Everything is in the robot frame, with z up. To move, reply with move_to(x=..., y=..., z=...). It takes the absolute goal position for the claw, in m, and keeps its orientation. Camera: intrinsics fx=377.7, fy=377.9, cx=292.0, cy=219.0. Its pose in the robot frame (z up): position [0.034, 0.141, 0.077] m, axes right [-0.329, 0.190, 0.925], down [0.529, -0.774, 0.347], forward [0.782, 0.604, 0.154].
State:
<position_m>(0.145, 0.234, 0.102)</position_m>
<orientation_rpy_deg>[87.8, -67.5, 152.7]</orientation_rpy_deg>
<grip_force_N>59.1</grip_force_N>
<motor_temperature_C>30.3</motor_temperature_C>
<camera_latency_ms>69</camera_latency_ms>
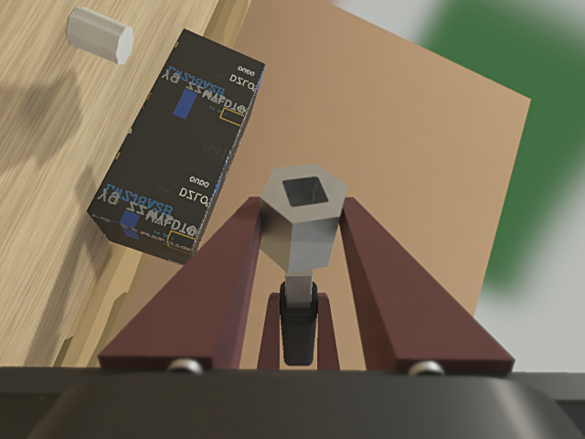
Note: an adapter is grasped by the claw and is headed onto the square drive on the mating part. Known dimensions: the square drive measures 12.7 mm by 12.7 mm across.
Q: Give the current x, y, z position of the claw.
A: (0.145, 0.234, 0.102)

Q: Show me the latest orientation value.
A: [87.8, -67.5, 152.7]
